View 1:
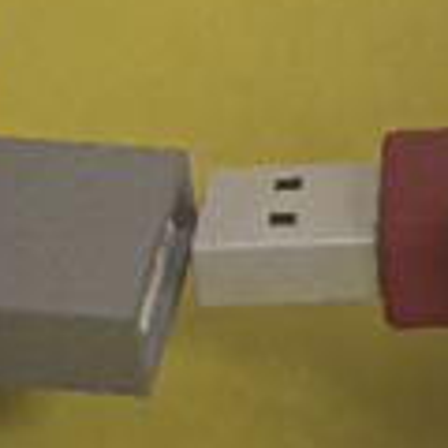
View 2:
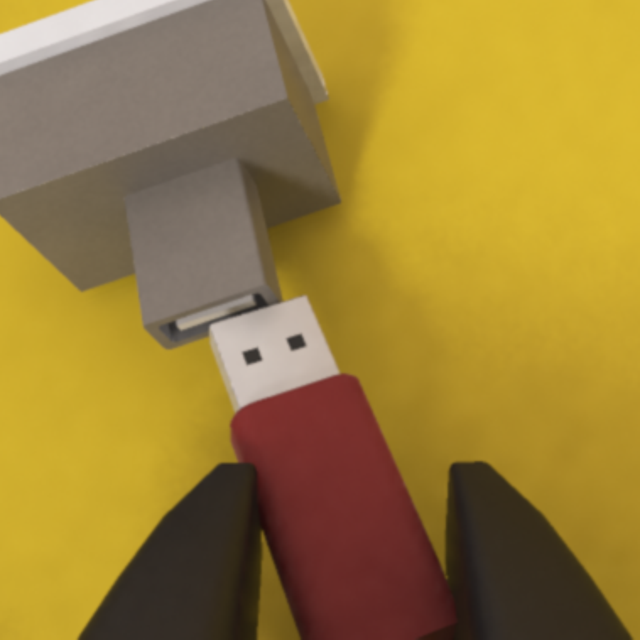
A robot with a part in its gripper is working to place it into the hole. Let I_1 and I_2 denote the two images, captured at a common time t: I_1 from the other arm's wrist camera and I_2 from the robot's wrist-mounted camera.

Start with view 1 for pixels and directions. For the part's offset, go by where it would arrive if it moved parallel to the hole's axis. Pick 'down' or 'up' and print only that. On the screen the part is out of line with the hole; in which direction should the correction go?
down

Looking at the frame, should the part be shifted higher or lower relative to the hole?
Lower

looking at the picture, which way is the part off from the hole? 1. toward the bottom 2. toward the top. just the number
2

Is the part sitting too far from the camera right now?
Yes

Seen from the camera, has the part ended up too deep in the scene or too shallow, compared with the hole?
Too deep

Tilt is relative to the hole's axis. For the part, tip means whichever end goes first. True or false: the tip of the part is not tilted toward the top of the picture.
True

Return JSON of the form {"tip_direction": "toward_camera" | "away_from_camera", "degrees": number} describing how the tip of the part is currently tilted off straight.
{"tip_direction": "toward_camera", "degrees": 6}

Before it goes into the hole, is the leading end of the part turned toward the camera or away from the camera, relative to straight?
toward

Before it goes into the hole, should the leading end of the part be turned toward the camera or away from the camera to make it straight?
away
